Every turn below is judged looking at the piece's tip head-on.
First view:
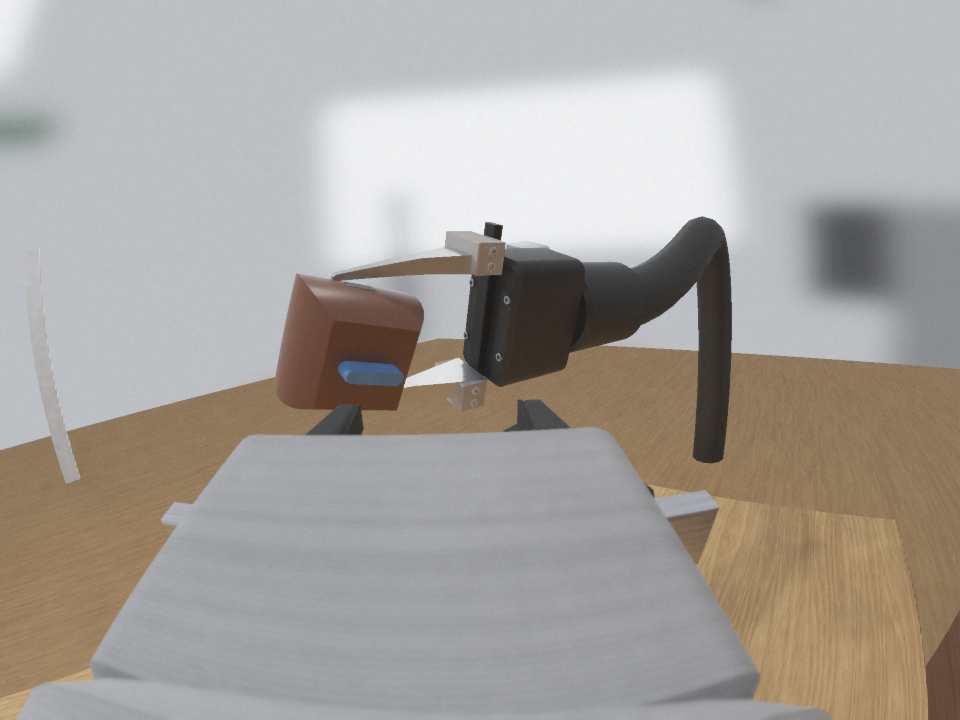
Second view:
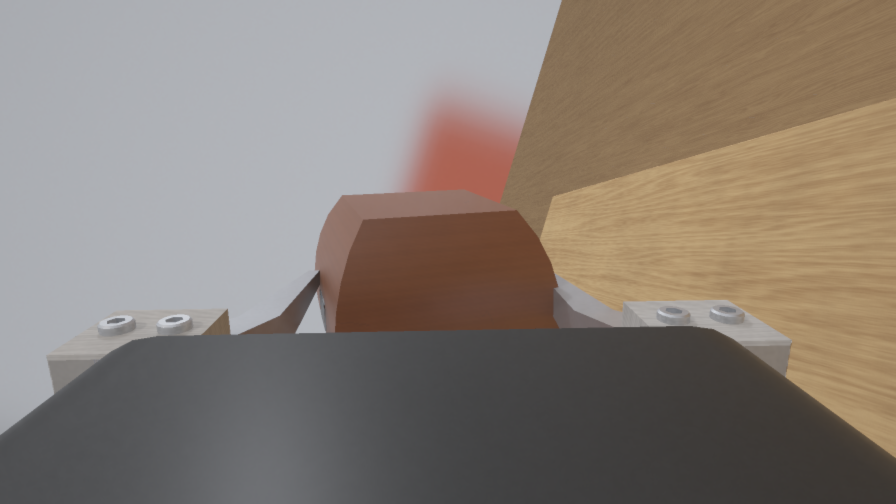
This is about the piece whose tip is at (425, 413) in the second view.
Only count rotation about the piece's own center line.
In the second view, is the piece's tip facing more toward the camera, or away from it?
away
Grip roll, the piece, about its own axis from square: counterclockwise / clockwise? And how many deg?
15° clockwise
